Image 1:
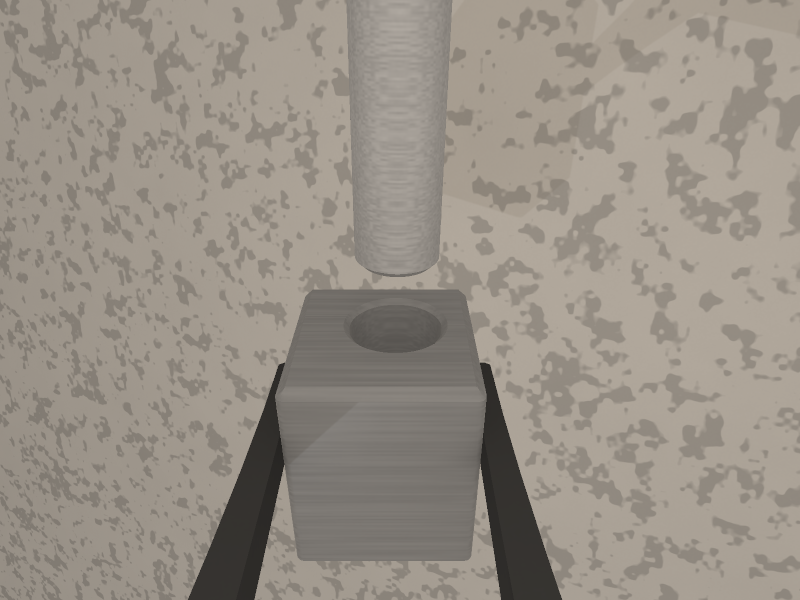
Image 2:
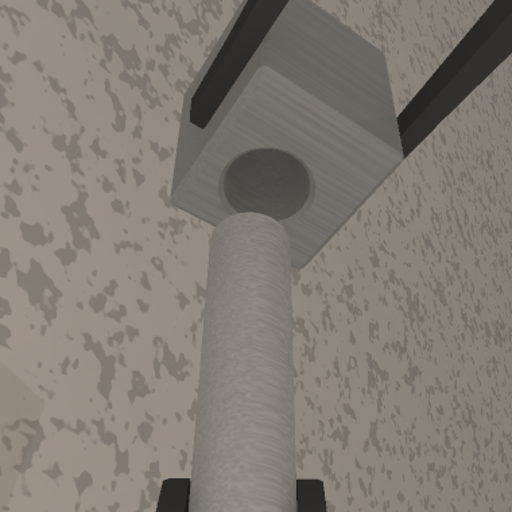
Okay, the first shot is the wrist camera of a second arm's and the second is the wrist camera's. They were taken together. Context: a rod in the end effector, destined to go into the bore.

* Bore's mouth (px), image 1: (395, 323)
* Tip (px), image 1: (396, 260)
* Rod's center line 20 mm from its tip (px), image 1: (397, 169)
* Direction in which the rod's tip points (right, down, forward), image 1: [-0.01, 0.86, 0.51]
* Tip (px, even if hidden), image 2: (250, 241)
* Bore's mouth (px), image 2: (266, 190)
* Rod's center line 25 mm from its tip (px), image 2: (248, 319)
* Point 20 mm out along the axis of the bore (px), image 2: (266, 247)
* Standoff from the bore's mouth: 12.1 mm
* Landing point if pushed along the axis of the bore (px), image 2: (251, 208)
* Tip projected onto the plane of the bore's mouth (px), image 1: (397, 308)
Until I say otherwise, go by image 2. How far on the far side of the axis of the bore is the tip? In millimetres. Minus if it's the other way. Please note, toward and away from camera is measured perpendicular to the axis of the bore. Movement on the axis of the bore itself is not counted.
5.1
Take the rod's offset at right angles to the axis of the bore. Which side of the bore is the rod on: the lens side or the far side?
the far side
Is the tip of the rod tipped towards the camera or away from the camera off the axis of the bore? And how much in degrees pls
1° away
